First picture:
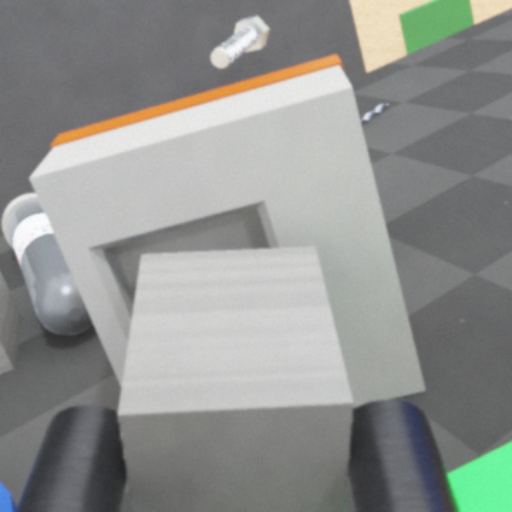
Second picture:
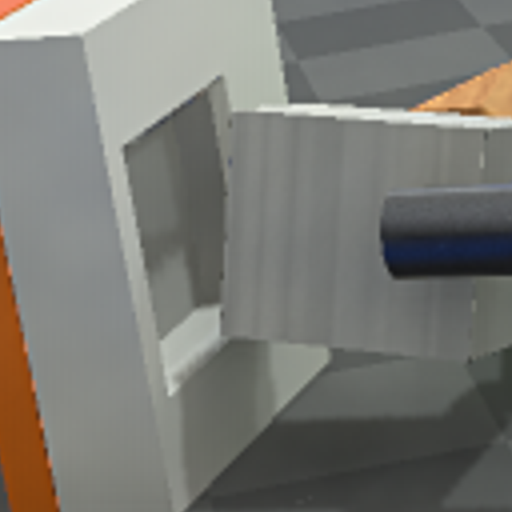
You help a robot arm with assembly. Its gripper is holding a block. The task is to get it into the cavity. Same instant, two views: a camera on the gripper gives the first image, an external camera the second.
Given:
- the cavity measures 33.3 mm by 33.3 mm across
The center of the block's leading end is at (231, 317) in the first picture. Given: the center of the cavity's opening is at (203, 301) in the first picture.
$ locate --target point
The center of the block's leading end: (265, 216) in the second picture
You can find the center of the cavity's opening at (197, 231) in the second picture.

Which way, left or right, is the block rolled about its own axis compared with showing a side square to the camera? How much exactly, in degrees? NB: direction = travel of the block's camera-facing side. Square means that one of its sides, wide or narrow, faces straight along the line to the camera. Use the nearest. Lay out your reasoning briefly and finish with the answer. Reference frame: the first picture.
Across its leading end, its midline runs from (149, 321) to (312, 313)
Square to the camera, that would run from (149, 321) to (312, 313)
So it's rolled about 0°
Final answer: 0 deg
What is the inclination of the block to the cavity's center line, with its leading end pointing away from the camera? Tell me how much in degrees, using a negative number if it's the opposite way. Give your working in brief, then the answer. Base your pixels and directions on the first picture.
Leading end at (231, 317)
30 mm back along its center line: (237, 444)
If it were straight, that would be at (227, 426)
The difference has a component of 18.4 px farther from the camera
At about 5.05 px/mm, that's 18.4 / 5.05 = 3.6 mm
Its tail end leans asin(3.6 / 30) = 7° that way, so its leading end points closer to the camera
Final answer: -7
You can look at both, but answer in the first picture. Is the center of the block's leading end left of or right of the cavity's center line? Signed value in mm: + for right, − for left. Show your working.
Leading end at (231, 317), cavity at (203, 301)
Gap along the axis ≈ 8.5 mm
Pushed straight in, it lands at (232, 294)
Its miss has a component of 28.4 px right
Scale that way ≈ 4.79 px/mm
Offset = 28.4 / 4.79 = 5.9 mm
Final answer: 5.9
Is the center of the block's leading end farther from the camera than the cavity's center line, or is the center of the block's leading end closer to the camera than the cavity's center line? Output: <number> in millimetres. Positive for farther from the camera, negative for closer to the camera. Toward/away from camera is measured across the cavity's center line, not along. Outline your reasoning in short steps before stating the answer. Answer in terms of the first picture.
The first picture: leading end at (231, 317), cavity at (203, 301)
The second picture: leading end at (265, 216), cavity at (197, 231)
Let g be the gap along the axis, d the offset away from the first picture's camera, and s the offset to the right in the first picture
s ≈ 5.9 mm
In the first picture it looks 2.5 mm out along the axis: 0.53 g + 0.84 d - 0.03 s = 2.5
In the second picture it looks 10.2 mm out along the axis: 0.91 g - 0.02 d + 0.42 s = 10.2
Solving: g = 8.4 mm, d = -2.1 mm
Final answer: -2.1
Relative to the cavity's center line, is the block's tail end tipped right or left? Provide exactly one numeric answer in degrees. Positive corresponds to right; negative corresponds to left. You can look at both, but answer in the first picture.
3
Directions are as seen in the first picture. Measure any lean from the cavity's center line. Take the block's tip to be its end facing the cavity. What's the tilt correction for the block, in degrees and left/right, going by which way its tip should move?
3° right
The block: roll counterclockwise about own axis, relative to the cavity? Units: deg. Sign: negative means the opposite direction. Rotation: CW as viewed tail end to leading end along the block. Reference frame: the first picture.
-15
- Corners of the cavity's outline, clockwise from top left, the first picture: (100, 253), (257, 211), (300, 346), (154, 382)
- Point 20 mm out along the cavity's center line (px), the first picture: (196, 361)
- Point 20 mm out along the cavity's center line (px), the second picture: (323, 226)
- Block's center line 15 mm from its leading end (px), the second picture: (361, 225)
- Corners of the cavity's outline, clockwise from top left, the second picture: (130, 156), (221, 89), (257, 299), (172, 378)
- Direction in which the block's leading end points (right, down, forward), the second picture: [-0.94, -0.12, 0.32]
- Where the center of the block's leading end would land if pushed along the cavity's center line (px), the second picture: (213, 218)
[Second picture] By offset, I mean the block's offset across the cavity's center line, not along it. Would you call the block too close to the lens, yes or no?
No
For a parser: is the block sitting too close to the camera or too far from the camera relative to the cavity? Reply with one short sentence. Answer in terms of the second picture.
It is too far from the camera.
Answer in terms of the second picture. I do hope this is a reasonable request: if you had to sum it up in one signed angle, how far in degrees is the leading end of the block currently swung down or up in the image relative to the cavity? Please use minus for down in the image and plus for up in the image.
+7°
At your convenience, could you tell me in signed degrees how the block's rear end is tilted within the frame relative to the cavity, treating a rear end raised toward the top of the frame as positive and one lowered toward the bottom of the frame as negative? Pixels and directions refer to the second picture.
-7°
